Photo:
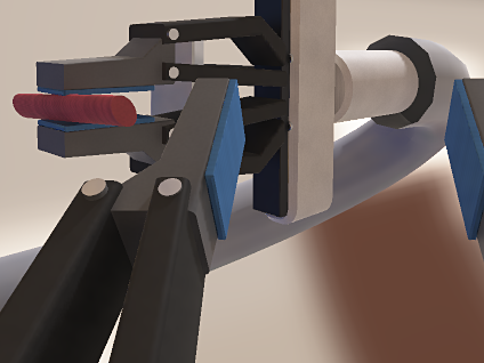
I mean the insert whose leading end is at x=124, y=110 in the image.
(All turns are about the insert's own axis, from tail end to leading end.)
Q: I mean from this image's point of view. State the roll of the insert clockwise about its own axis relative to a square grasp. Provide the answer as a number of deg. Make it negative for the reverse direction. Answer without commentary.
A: -32
